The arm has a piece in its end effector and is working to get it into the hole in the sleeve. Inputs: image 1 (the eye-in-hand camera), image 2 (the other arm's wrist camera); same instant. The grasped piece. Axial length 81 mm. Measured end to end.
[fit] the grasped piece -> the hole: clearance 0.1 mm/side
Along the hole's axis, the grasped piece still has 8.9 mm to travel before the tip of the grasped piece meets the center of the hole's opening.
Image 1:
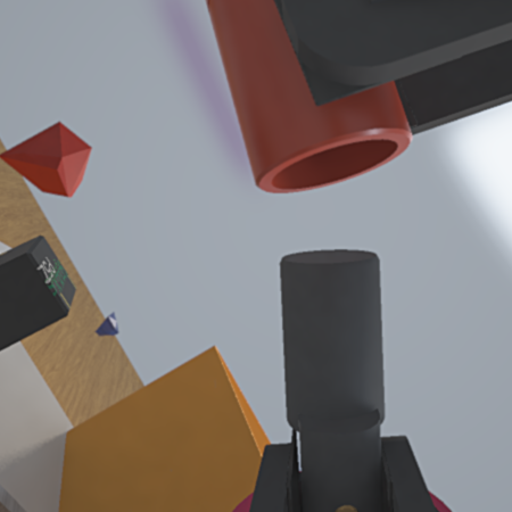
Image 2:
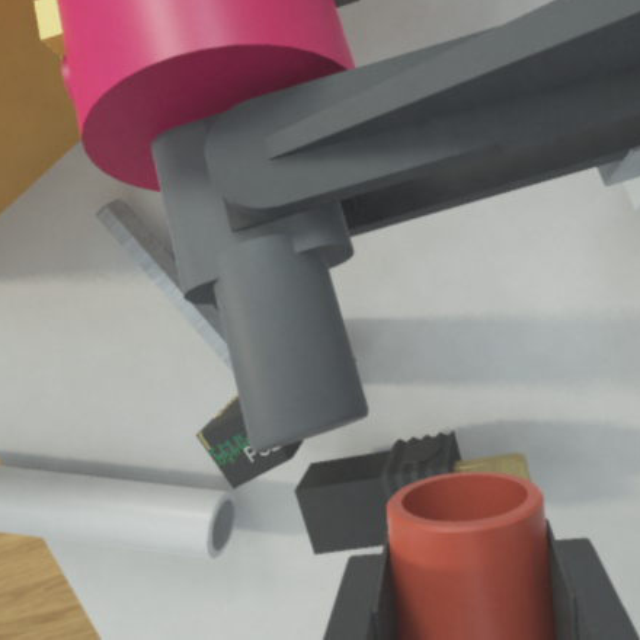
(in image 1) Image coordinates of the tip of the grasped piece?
[329, 255]
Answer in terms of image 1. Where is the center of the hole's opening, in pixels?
[334, 166]
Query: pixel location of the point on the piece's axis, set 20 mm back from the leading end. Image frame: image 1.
[334, 379]
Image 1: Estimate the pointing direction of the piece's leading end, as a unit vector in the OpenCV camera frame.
[-0.04, -1.00, -0.05]
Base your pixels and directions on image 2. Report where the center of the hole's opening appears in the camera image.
[464, 496]
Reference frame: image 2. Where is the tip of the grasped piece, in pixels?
[312, 434]
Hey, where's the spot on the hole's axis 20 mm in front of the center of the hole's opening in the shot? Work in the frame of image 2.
[451, 340]
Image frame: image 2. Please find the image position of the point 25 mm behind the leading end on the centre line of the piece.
[268, 261]
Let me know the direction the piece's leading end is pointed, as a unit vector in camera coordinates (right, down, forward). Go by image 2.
[0.31, 0.91, -0.27]
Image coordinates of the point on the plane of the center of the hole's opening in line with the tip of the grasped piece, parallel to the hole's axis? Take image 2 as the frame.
[317, 501]
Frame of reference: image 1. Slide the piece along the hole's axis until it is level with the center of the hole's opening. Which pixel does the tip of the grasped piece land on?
[313, 203]
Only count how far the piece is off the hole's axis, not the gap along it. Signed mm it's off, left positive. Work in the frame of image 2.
19.0 mm
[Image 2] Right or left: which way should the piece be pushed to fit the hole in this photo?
It should be pushed to the right.
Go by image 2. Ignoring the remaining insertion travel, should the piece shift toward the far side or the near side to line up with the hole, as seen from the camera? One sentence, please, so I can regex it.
It should shift toward the near side.
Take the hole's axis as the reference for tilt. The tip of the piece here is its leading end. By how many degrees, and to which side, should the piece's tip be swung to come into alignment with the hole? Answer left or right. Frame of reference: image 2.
12 degrees, left
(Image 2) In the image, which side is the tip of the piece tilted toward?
Right
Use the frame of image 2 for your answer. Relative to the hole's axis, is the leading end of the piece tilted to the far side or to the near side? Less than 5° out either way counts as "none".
near side
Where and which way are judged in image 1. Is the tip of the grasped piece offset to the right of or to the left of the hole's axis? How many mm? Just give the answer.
left, 4.3 mm
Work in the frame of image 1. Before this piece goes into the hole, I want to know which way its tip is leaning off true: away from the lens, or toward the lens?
Toward the lens
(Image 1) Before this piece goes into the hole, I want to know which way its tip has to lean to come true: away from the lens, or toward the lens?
Away from the lens
